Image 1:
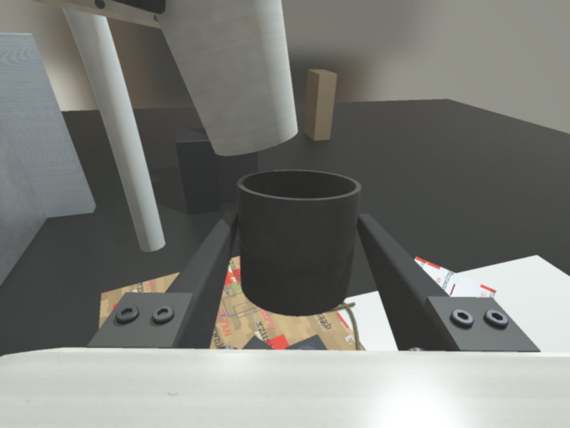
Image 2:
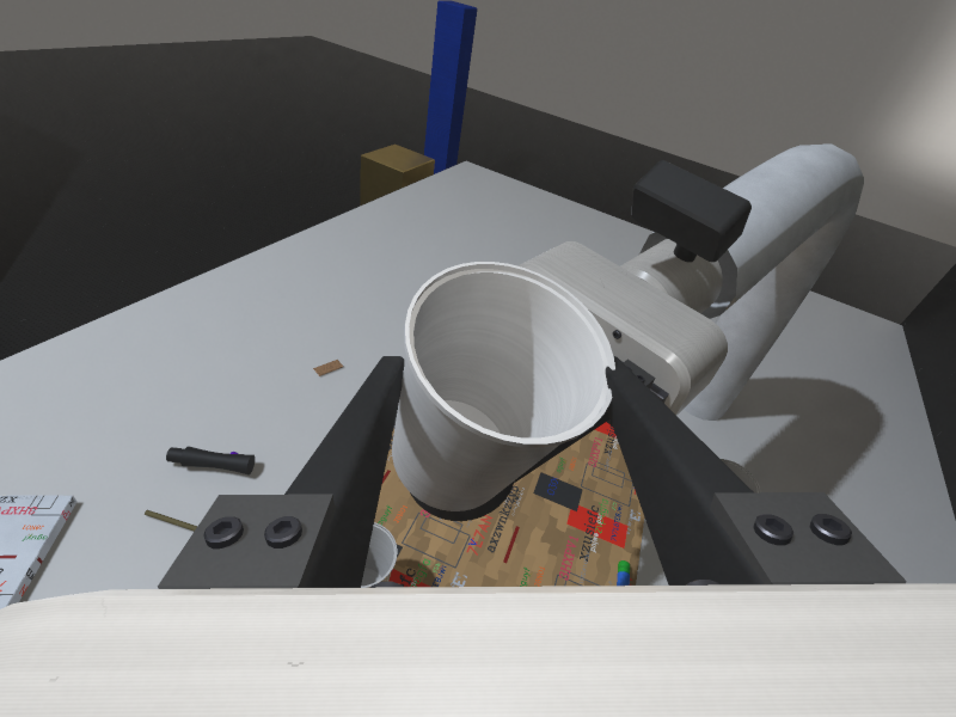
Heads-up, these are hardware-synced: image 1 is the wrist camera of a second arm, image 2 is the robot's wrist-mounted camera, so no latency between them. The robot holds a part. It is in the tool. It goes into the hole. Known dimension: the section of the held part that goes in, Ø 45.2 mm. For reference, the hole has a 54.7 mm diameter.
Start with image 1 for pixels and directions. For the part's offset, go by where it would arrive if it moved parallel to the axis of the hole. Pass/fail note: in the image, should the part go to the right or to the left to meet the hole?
To the right
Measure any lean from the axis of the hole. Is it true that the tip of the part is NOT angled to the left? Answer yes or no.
yes
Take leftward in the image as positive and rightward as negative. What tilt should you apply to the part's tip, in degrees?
14°
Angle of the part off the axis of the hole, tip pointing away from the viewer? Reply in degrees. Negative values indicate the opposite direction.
8
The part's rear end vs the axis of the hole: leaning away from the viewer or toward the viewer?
Toward
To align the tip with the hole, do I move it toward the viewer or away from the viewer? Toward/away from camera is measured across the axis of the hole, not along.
Toward
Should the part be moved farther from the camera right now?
No
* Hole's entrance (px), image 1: [298, 182]
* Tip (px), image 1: [256, 140]
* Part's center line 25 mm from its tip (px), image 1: [242, 90]
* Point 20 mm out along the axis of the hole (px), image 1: [300, 139]
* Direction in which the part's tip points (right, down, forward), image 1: [0.22, 0.86, 0.47]
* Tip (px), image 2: [452, 451]
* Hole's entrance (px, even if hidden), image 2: [458, 408]
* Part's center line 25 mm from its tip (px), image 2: [469, 421]
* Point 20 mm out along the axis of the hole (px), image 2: [456, 380]
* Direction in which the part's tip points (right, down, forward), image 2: [-0.28, 0.56, 0.78]
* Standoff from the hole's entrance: 17.0 mm
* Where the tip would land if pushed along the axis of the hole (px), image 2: [453, 472]
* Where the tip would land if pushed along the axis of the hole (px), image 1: [256, 171]
